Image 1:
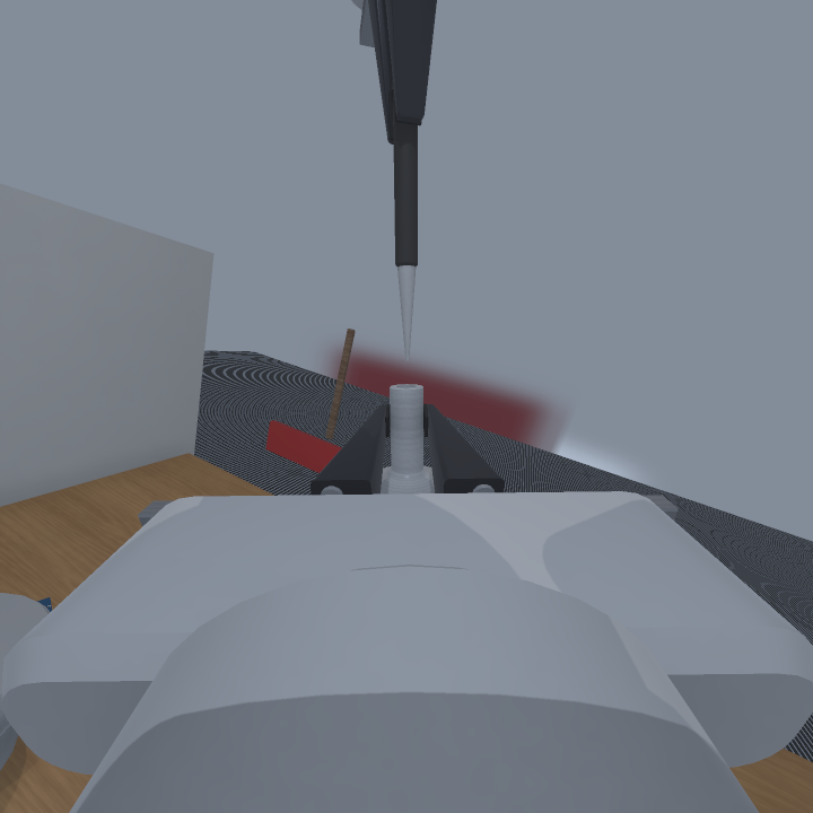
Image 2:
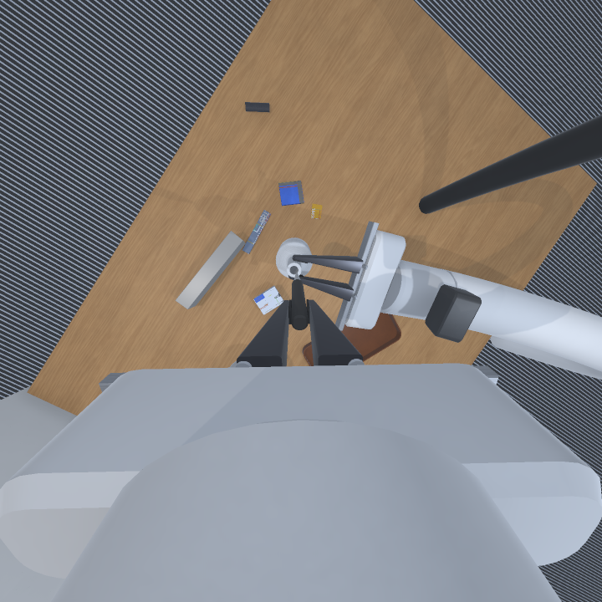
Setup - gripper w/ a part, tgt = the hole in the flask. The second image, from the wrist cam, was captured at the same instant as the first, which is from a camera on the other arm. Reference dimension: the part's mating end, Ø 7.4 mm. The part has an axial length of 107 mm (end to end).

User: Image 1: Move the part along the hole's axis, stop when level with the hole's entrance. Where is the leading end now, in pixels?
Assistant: (407, 387)

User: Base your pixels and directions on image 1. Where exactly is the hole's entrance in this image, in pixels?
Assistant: (406, 386)

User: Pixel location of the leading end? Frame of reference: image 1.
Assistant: (407, 360)

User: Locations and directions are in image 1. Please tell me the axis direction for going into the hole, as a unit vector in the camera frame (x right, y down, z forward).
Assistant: [0.01, 0.98, 0.20]

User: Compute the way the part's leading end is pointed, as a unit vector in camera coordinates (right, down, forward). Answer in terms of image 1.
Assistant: [0.01, 0.98, 0.22]

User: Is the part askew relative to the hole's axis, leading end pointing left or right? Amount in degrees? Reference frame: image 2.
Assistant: left, 1 degree

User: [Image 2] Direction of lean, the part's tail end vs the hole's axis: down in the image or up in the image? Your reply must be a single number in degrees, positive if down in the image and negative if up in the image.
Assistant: 0

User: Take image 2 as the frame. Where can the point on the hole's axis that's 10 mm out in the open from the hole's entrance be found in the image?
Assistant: (293, 272)

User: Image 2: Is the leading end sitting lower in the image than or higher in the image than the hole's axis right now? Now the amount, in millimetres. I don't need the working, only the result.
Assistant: 0.0 mm

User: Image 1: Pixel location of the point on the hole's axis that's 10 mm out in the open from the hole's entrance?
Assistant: (406, 363)

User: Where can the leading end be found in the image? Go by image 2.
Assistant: (296, 273)

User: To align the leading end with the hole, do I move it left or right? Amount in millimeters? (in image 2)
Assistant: left, 2.5 mm

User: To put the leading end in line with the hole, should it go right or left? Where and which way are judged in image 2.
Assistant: left

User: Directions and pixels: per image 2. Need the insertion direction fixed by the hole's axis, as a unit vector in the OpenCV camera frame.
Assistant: [-0.02, -0.35, 0.94]

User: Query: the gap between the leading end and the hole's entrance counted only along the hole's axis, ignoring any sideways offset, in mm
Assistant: 11.3 mm

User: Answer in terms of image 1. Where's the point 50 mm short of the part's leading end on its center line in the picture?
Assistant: (406, 230)

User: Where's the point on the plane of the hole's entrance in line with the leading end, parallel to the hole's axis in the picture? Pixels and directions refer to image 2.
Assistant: (296, 270)

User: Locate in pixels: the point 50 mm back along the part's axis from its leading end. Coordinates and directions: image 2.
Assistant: (297, 289)

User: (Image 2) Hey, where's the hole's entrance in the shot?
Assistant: (294, 270)
